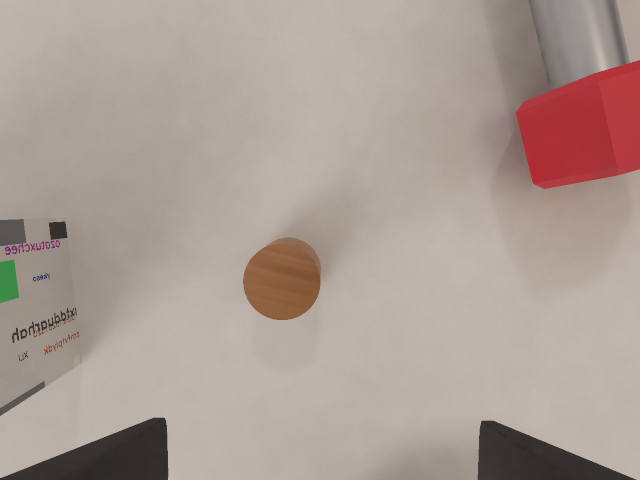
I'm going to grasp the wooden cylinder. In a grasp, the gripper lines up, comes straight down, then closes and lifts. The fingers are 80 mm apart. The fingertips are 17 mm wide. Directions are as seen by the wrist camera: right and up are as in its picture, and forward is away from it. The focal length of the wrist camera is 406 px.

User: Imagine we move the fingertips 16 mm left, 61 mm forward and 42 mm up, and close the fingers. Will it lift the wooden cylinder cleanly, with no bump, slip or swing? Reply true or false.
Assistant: true

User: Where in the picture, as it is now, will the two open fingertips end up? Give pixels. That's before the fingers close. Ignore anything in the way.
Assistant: [183, 269] and [379, 271]

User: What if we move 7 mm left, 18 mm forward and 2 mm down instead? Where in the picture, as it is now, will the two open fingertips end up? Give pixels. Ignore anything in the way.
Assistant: [167, 428] and [432, 430]

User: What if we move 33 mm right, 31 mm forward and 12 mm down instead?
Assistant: [302, 438] and [542, 440]
